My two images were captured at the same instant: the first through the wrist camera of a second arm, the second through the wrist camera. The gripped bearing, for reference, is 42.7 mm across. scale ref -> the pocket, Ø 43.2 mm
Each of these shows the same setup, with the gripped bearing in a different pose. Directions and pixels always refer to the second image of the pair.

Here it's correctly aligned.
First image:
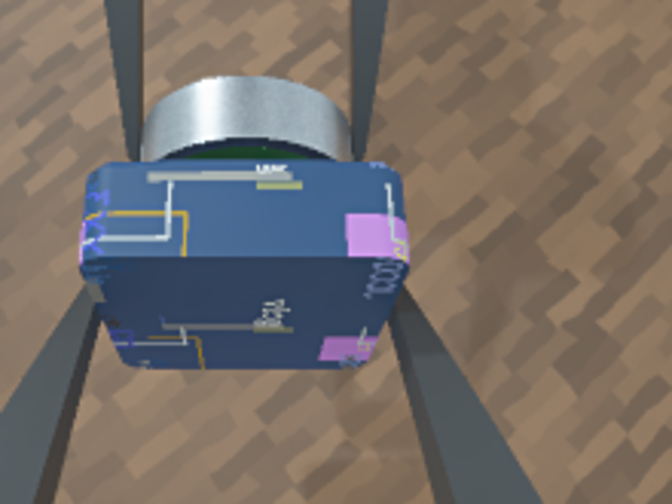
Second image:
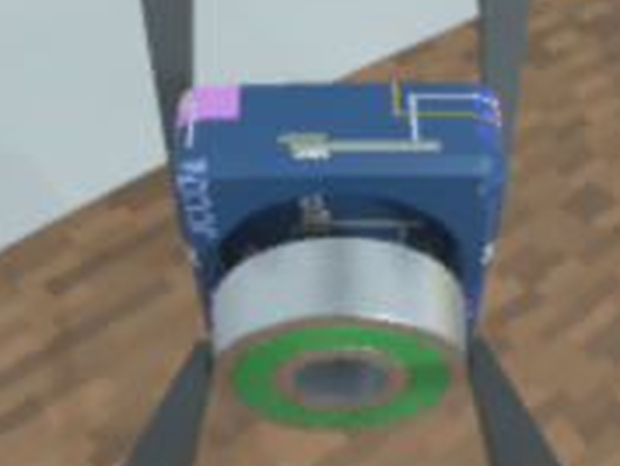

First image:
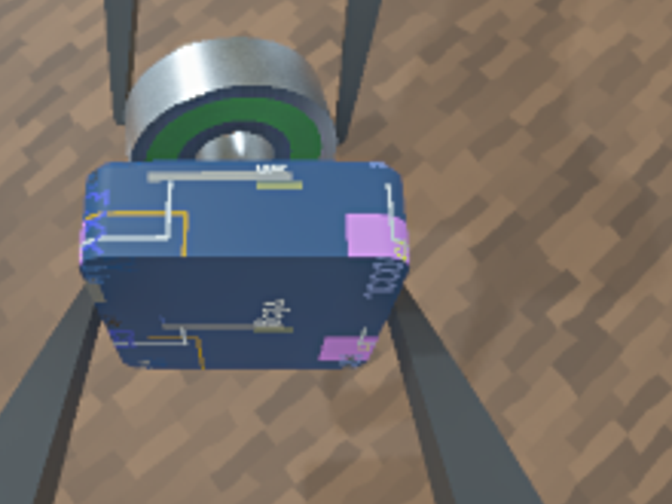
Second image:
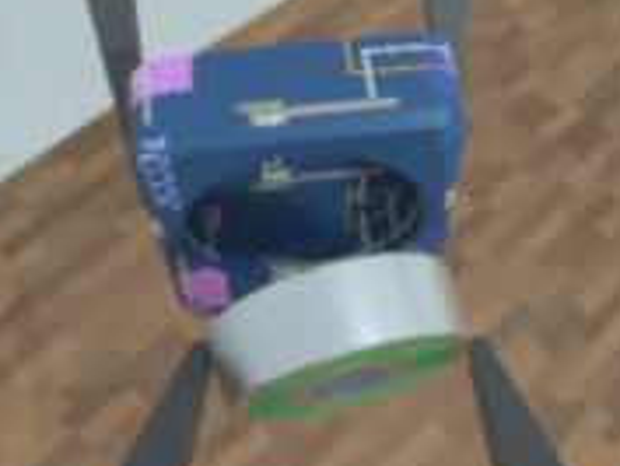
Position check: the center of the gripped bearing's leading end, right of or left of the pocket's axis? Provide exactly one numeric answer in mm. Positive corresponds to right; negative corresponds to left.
2.4
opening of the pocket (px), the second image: (303, 228)
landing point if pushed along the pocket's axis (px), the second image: (317, 227)

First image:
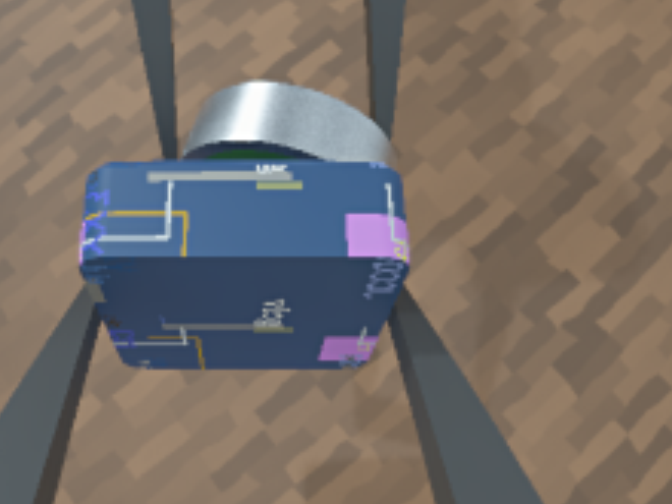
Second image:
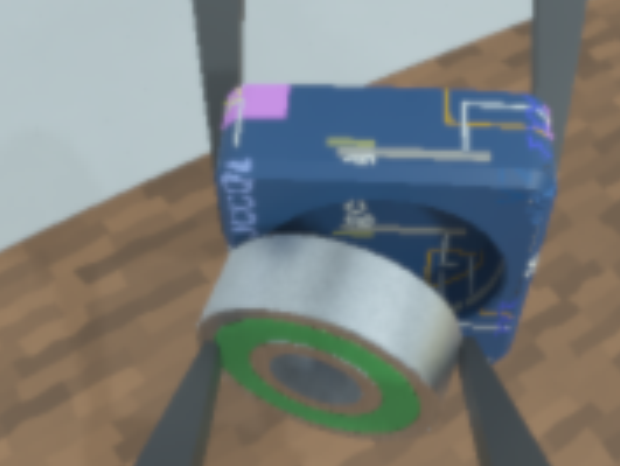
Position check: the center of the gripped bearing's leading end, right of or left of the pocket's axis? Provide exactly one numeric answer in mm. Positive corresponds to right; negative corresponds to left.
-6.4
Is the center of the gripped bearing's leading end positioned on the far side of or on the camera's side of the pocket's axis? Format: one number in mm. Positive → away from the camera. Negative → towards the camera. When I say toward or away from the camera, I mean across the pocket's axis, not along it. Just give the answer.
1.0
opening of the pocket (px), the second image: (379, 278)
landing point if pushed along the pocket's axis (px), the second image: (342, 280)
